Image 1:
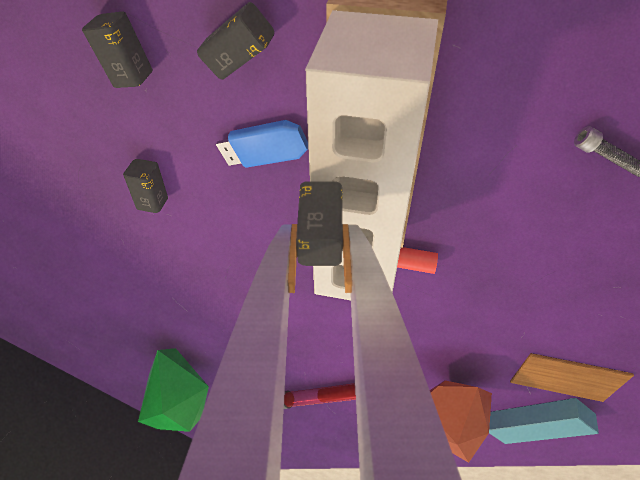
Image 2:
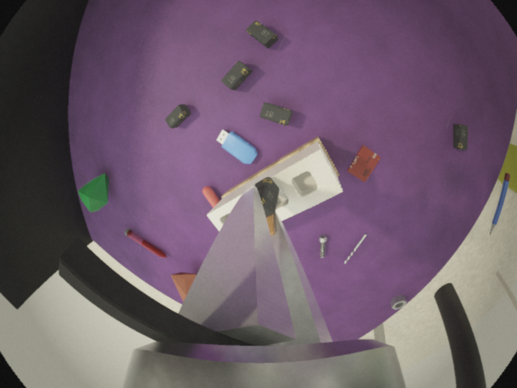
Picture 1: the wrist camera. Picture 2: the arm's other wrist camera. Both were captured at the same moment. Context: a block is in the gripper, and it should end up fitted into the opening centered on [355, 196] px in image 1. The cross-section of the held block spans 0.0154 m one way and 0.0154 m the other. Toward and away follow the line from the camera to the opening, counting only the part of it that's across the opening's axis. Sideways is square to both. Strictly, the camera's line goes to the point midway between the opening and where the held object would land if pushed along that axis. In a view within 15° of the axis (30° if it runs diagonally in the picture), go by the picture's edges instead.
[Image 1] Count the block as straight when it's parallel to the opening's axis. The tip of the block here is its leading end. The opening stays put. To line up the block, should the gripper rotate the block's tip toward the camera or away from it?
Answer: Rotate the tip 2° away from the camera.

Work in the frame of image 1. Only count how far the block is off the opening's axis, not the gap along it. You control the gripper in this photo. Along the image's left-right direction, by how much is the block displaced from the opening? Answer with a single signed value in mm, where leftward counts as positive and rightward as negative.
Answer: +12 mm

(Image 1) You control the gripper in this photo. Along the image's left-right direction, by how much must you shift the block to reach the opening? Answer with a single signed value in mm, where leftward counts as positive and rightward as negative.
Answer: -12 mm

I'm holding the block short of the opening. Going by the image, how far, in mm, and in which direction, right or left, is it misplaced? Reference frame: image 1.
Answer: 12 mm, left

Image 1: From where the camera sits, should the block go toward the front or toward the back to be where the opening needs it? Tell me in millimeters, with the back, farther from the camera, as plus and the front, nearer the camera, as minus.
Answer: -2 mm

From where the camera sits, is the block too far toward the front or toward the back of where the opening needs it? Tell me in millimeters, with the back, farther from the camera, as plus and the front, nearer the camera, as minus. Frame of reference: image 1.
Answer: +2 mm

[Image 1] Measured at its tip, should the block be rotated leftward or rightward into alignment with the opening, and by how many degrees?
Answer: Rightward, 11°
